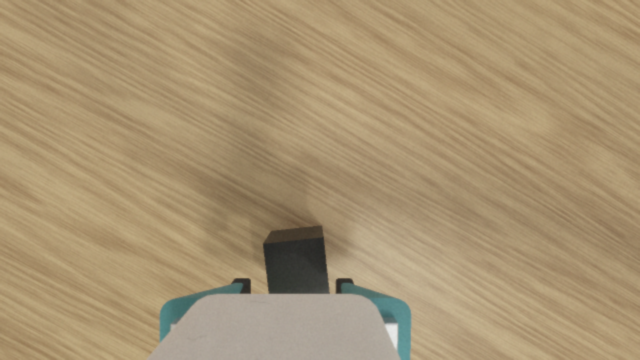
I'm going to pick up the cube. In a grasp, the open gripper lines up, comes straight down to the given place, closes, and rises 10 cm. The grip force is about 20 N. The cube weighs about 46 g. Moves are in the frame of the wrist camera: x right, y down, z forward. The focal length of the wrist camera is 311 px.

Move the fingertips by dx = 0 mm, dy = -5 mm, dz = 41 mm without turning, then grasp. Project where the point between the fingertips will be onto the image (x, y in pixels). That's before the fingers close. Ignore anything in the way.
(298, 262)

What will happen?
It's held firmly, and lifts cleanly.

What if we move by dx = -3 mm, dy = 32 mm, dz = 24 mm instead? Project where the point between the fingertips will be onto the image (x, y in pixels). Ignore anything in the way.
(291, 330)

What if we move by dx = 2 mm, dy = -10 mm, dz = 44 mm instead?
(301, 254)

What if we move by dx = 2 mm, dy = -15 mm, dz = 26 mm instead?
(300, 253)

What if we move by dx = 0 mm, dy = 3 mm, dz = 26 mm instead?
(297, 282)
